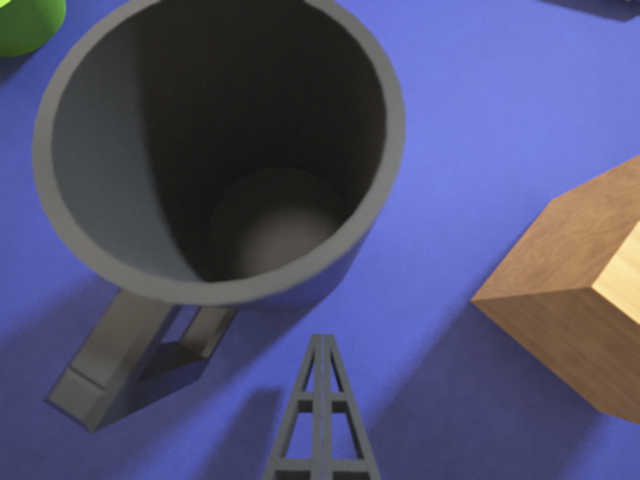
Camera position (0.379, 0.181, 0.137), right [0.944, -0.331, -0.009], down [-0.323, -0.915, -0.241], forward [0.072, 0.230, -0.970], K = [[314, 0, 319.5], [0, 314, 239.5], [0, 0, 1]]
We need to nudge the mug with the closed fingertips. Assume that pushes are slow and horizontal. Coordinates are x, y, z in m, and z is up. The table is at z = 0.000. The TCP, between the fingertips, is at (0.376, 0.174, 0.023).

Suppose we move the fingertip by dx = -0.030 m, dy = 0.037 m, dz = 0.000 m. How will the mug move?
It slides, and turns clockwise by about 30° (seen from above).

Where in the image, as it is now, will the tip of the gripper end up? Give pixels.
(212, 269)

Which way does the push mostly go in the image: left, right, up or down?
left

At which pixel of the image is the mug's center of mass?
(256, 221)

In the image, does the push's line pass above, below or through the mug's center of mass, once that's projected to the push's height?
Below it
